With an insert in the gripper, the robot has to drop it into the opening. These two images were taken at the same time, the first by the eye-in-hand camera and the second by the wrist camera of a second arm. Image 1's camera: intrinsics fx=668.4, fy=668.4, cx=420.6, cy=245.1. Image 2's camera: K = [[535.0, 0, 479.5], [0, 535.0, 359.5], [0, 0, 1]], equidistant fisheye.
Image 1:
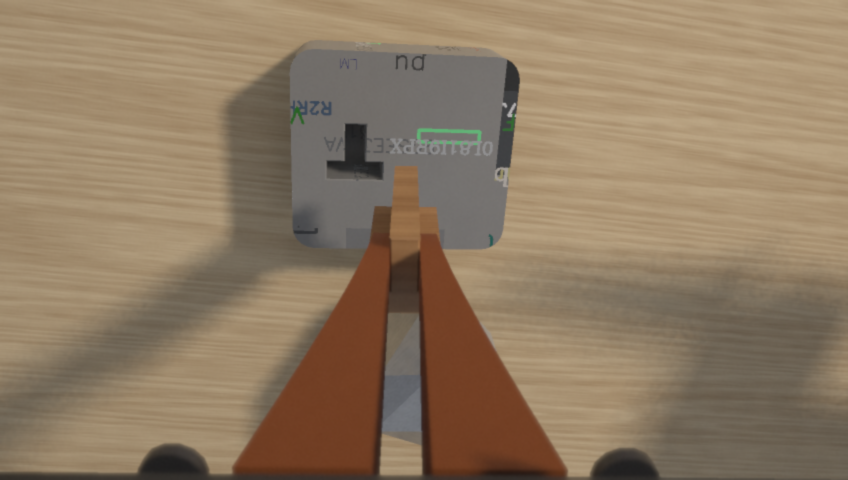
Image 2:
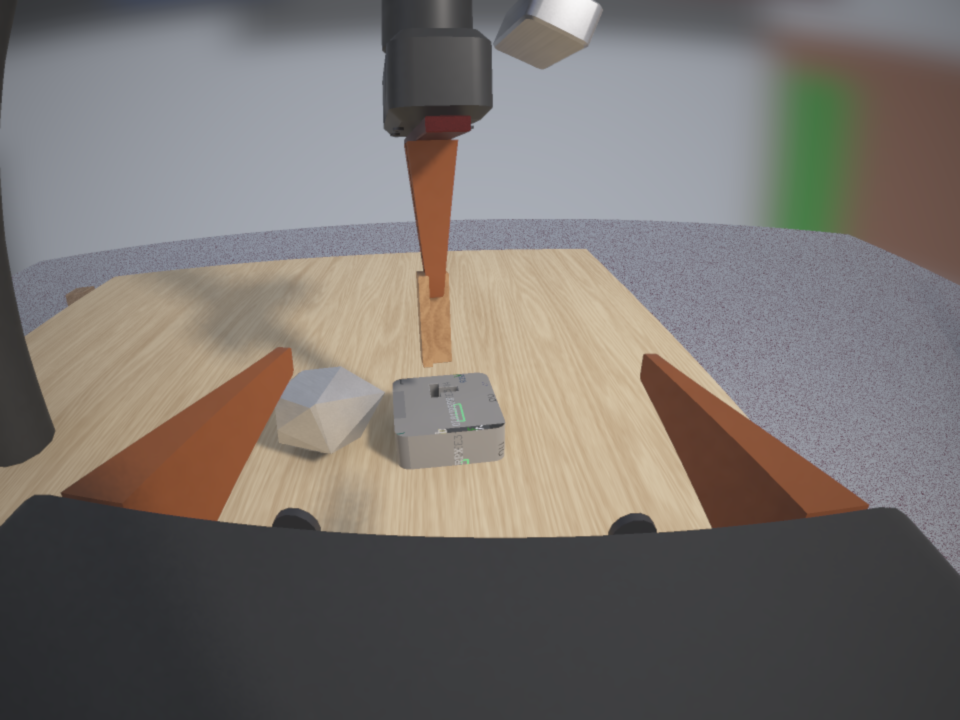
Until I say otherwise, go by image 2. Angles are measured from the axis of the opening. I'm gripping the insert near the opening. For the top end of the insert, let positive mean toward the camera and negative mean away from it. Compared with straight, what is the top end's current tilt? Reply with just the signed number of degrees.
-5

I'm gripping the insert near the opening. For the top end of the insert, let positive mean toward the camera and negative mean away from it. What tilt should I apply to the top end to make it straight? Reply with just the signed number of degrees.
5

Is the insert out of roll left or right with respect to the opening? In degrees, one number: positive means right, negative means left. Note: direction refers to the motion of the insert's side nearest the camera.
2

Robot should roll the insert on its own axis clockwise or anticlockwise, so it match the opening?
clockwise

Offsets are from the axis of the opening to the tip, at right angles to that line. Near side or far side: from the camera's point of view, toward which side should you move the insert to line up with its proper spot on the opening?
Far side

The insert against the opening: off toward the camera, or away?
toward the camera

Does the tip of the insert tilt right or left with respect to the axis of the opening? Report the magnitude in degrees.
0°
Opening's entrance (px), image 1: x=354, y=152
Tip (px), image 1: x=405, y=195
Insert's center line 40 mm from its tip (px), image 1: x=404, y=263
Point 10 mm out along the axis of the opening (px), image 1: x=355, y=162
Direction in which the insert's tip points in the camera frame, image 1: [-0.02, -0.39, 0.92]
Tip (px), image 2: x=436, y=361
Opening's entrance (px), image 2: x=443, y=389
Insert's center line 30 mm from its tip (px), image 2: x=433, y=304
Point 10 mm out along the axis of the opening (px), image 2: x=443, y=373
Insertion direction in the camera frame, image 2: [0.01, 0.90, 0.44]
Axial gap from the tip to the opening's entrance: 23.1 mm
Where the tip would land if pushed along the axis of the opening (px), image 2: x=438, y=400
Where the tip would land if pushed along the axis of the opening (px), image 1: x=398, y=168

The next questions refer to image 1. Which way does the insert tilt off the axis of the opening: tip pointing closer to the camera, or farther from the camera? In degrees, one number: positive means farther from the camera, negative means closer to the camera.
1

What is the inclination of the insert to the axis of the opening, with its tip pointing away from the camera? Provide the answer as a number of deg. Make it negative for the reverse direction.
1

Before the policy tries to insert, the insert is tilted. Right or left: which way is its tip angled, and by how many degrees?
Right, 5 degrees
